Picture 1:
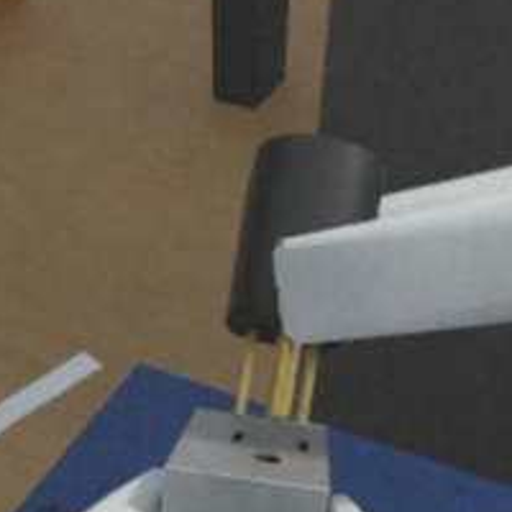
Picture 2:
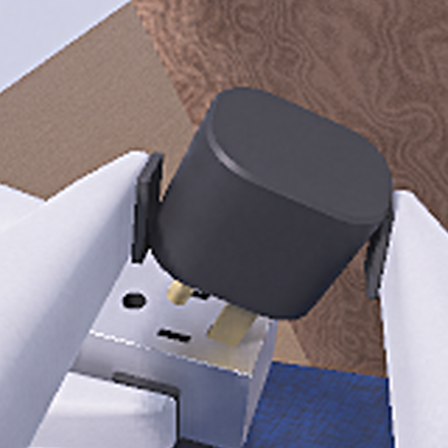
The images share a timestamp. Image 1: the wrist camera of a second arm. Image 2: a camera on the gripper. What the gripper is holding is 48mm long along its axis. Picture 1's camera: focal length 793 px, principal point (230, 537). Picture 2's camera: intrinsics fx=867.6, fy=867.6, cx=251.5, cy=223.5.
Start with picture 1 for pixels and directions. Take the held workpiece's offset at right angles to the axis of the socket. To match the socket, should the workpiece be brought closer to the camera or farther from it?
Closer
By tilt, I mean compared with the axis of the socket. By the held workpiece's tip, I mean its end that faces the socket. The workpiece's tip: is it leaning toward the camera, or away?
toward
